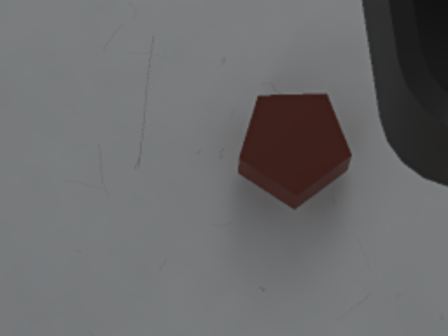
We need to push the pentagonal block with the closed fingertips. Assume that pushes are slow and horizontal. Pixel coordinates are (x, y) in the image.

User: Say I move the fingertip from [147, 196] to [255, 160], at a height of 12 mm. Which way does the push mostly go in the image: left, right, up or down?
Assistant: right

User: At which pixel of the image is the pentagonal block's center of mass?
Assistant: [293, 147]

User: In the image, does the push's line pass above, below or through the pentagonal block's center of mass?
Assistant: Through it

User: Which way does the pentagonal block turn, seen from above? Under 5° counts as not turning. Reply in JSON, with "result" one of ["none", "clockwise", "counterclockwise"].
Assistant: {"result": "none"}
